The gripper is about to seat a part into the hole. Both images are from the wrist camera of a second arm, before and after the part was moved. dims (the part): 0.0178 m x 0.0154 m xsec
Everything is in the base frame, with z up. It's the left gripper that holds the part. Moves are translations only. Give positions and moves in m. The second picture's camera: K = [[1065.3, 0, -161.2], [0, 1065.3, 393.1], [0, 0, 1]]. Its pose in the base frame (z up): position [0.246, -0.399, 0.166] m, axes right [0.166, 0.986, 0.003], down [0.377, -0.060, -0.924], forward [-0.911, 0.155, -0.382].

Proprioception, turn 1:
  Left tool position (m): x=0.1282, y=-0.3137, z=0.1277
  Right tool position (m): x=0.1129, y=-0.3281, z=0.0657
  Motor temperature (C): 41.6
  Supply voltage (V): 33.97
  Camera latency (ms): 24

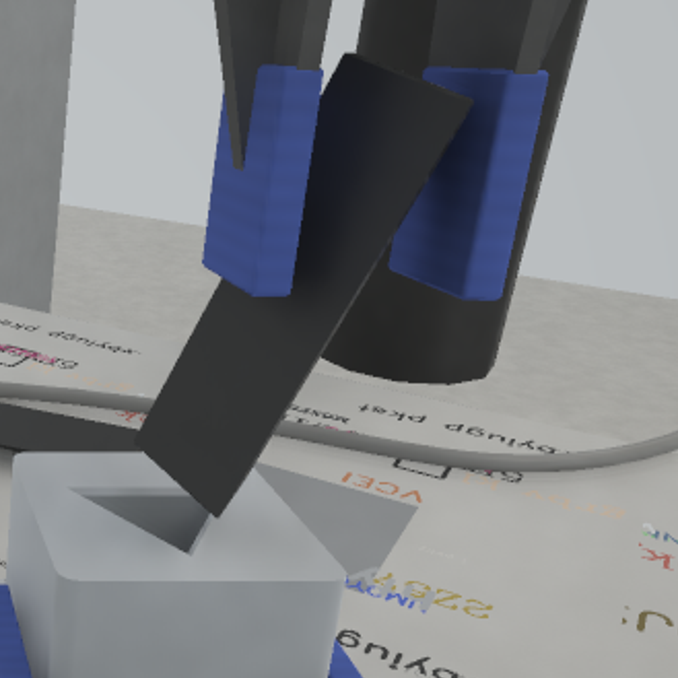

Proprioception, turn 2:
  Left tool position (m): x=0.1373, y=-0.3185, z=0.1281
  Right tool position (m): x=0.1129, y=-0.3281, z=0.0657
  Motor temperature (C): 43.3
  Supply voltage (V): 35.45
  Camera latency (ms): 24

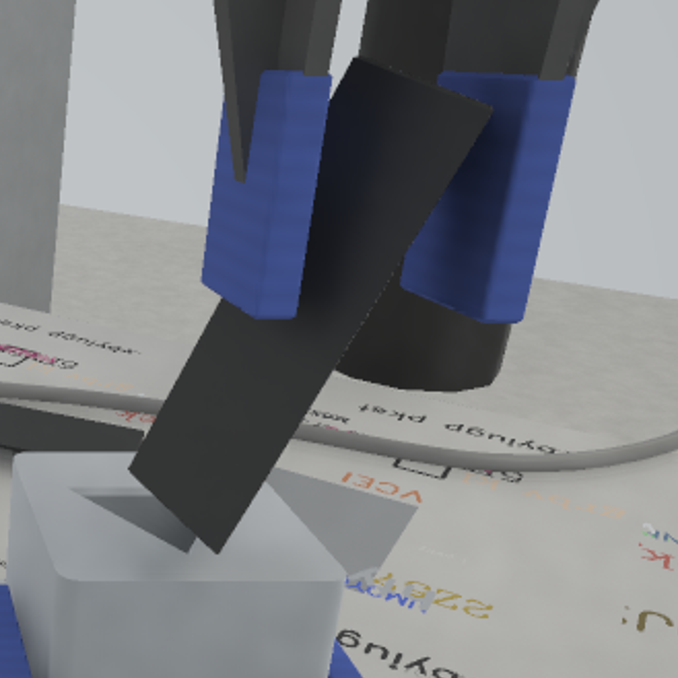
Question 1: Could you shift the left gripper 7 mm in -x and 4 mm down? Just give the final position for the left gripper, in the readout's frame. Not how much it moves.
x=0.1303, y=-0.3185, z=0.1241
